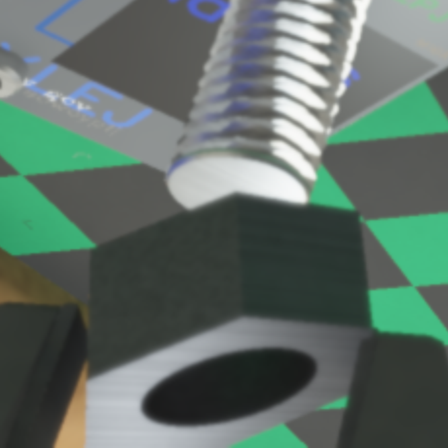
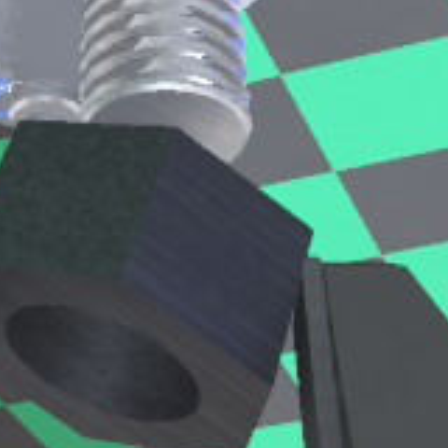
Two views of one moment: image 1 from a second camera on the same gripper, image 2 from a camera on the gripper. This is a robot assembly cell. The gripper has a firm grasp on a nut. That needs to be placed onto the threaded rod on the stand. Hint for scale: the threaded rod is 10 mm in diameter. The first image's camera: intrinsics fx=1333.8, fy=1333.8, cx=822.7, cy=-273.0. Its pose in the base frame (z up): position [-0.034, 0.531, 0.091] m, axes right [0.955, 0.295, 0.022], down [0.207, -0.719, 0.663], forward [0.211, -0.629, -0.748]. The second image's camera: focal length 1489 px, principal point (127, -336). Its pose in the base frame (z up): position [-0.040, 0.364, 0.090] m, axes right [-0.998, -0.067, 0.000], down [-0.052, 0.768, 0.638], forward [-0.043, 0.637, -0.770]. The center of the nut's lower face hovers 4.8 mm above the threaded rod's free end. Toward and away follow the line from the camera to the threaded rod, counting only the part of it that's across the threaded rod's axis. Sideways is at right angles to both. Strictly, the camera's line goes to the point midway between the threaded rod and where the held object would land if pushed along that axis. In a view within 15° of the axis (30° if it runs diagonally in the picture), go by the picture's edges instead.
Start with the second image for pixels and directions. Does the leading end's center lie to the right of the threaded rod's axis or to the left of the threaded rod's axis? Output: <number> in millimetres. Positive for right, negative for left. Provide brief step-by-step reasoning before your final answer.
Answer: Leading end at (154, 213), threaded rod at (164, 137)
Gap along the axis ≈ 4.8 mm
Pushed straight on, it lands at (153, 134)
Its miss has a component of 11.1 px left
Scale that way ≈ 17.86 px/mm
Offset = 11.1 / 17.86 = 0.6 mm
So: -0.6

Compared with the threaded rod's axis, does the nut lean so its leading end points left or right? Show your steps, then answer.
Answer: Leading end at (154, 213)
10 mm back along its center line: (90, 394)
If it were straight, that would be at (157, 404)
The difference has a component of 66.9 px left
At about 20.64 px/mm, that's 66.9 / 20.64 = 3.2 mm
Its tail end leans asin(3.2 / 10) = 19° that way, so its leading end points right
So: Right
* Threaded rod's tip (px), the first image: (237, 192)
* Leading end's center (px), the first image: (225, 261)
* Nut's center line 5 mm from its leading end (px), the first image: (228, 333)
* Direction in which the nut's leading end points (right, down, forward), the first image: [-0.34, -0.67, 0.66]
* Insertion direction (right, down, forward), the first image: [-0.02, -0.66, 0.75]
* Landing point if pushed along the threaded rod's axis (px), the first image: (247, 195)

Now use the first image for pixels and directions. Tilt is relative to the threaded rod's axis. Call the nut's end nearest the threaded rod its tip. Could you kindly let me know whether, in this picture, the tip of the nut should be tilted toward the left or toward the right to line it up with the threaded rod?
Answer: The tip should be tilted toward the right.

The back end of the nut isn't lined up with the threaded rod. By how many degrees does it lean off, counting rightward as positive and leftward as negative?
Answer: +18°
